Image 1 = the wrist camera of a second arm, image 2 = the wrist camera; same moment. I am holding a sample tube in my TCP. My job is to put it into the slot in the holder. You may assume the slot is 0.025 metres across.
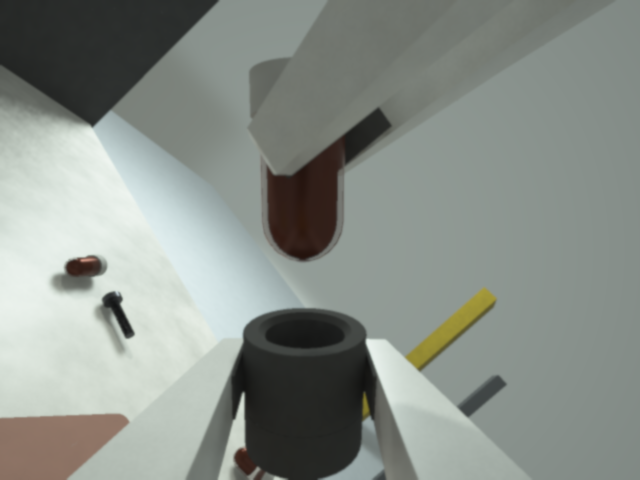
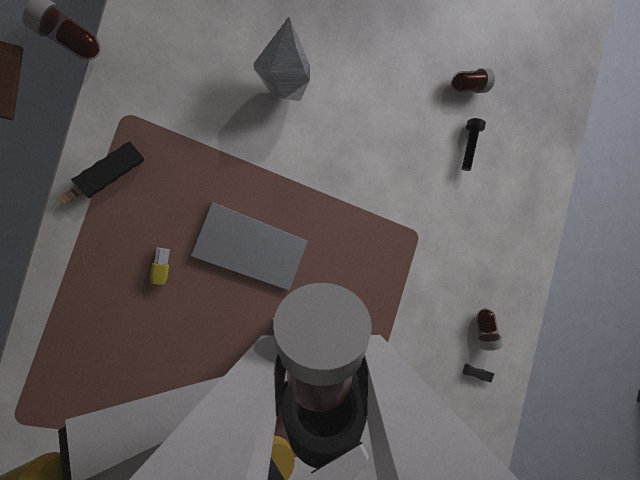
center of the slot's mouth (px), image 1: (305, 328)
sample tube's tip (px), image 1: (302, 260)
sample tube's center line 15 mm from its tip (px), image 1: (302, 209)
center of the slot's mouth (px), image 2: (324, 405)
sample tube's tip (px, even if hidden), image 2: (318, 389)
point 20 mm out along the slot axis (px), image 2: (324, 390)
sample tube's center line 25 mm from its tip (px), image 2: (320, 361)
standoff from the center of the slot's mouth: 22.0 mm
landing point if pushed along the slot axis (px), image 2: (319, 405)
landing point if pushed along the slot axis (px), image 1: (302, 330)
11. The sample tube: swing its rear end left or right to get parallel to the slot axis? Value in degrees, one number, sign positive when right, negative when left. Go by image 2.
-2
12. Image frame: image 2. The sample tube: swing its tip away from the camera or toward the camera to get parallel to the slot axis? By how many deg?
2° away
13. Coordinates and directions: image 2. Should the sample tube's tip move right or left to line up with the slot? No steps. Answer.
right
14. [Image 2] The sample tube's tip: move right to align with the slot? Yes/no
yes
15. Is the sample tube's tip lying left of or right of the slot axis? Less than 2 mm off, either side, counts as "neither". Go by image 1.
neither
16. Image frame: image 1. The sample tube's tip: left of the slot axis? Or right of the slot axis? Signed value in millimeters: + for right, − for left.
-0.9
